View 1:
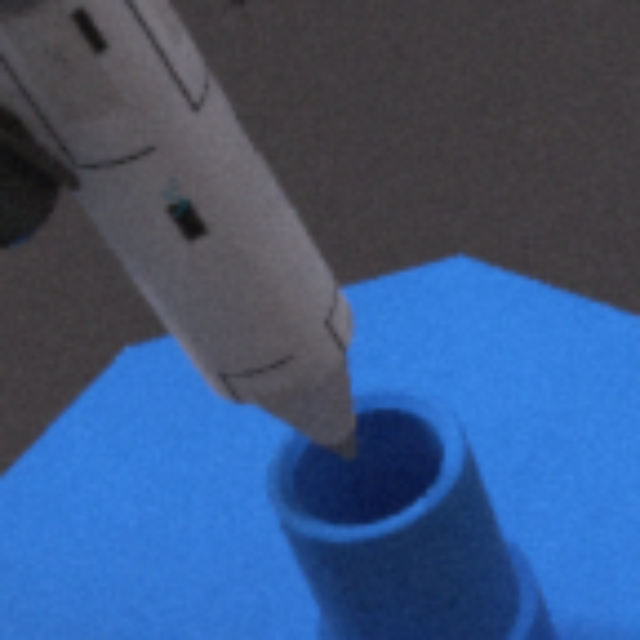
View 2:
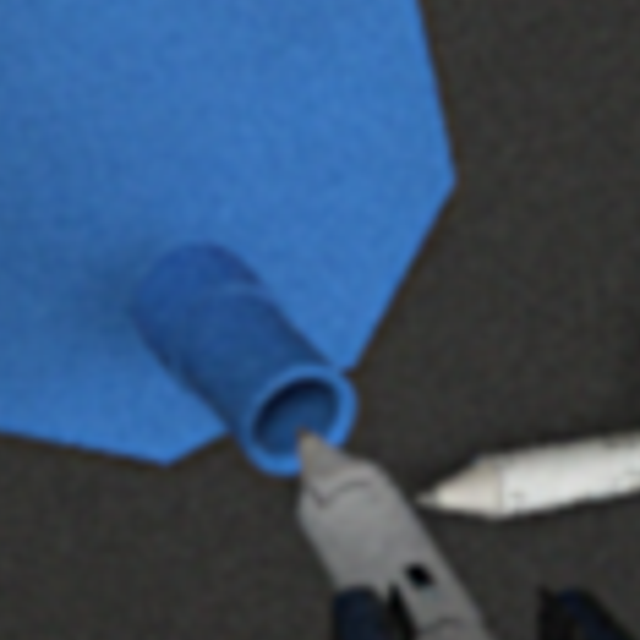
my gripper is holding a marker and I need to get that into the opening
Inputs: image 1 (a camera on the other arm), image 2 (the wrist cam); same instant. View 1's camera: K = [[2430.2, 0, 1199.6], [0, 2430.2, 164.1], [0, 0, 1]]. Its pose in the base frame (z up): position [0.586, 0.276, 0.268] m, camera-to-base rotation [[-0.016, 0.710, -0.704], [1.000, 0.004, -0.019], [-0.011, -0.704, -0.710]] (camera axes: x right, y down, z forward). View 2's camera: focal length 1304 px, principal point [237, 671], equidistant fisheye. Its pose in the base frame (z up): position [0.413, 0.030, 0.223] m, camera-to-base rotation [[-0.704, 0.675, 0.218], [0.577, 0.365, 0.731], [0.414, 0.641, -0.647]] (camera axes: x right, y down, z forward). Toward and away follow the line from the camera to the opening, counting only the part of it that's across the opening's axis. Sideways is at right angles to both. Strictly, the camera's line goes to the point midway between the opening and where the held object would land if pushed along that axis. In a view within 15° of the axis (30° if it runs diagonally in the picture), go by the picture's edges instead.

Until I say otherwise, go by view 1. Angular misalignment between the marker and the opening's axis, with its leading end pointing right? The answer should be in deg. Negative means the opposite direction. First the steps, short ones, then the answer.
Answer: Leading end at [350, 453]
50 mm back along its center line: [158, 157]
If it were straight, that would be at [211, 120]
The difference has a component of 63.1 px left
At about 11.62 px/mm, that's 63.1 / 11.62 = 5.4 mm
Its back end leans asin(5.4 / 50) = 6° that way, so its leading end points right
=> 6
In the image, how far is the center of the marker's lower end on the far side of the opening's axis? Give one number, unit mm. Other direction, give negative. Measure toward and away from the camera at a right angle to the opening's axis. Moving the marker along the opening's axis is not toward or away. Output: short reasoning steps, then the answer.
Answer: View 1: leading end at [350, 453], opening at [365, 459]
View 2: leading end at [300, 430], opening at [301, 422]
Let g be the gap along the axis, d the offset away from view 1's camera, and s the offset to the right in view 1
s ≈ -1.2 mm
In view 1 it looks 1.1 mm out along the axis: 0.67 g + 0.74 d = 1.1
In view 2 it looks 1.0 mm out along the axis: 0.68 g - 0.42 d + 0.6 s = 1.0
Solving: g = 2.2 mm, d = -0.5 mm
=> -0.5
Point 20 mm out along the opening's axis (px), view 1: [316, 338]
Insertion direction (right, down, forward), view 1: [0.01, 0.70, 0.71]
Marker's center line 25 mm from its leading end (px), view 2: [355, 518]
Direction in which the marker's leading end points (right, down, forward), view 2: [-0.30, -0.67, 0.67]
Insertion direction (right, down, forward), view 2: [-0.41, -0.64, 0.65]
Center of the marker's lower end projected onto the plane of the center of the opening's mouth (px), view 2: [294, 424]
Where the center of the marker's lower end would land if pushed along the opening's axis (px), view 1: [356, 466]
